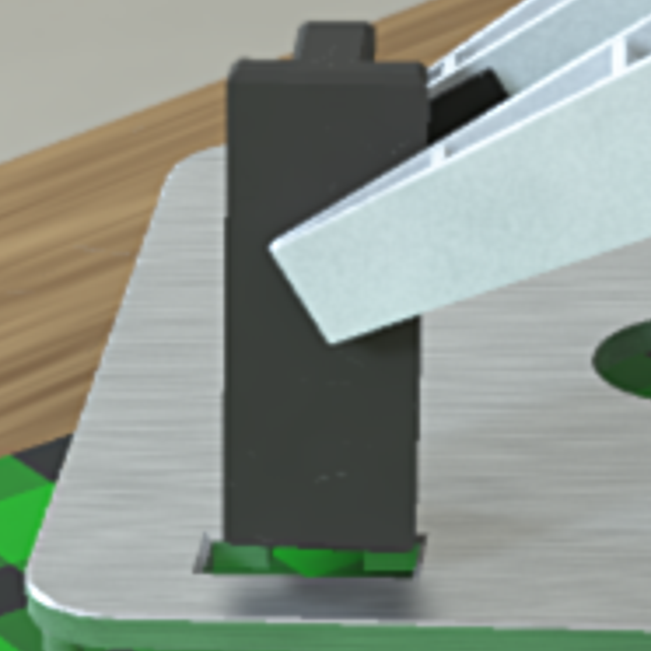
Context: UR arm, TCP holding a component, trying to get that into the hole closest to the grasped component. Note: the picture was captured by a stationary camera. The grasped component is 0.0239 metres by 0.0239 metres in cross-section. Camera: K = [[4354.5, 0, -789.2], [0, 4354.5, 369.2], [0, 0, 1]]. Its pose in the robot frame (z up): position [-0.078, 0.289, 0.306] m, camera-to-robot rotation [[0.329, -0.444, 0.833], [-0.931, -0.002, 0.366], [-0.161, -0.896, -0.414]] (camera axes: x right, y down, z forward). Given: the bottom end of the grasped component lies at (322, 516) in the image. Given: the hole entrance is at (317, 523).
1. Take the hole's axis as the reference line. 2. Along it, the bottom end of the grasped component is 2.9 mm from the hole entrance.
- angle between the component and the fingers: 59°
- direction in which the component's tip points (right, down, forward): [0.07, 0.93, 0.36]
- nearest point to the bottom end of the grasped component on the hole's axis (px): (316, 504)
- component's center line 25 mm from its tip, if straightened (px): (312, 344)
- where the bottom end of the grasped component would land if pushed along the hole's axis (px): (324, 536)
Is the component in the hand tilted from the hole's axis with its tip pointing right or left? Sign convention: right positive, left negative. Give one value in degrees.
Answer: -4
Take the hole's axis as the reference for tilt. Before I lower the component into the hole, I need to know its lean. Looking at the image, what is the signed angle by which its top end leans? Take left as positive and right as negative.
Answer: -4°
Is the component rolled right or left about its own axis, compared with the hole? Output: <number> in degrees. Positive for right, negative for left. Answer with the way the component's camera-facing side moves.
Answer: 3
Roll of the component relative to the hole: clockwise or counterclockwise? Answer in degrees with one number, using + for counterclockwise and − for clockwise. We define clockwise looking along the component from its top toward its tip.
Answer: 3
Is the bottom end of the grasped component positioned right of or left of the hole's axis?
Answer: right
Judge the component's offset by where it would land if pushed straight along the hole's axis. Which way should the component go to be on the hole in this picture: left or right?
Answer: left
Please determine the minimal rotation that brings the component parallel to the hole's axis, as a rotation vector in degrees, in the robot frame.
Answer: [-3, -5, 0]
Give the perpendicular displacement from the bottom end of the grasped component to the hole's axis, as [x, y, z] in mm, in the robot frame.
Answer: [3.4, 1.2, 0.0]
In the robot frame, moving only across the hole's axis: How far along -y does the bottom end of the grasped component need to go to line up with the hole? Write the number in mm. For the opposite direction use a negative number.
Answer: -1.2
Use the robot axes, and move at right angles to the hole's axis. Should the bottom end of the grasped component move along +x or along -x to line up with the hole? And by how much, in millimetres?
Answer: 3.4 mm +x
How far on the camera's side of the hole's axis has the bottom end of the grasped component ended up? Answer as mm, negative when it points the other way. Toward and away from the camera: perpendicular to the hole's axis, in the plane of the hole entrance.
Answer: 3.5
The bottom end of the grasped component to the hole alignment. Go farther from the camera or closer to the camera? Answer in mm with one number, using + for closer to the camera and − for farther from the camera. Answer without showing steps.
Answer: -3.5
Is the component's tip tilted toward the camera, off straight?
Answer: Yes.
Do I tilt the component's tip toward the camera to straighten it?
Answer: No.
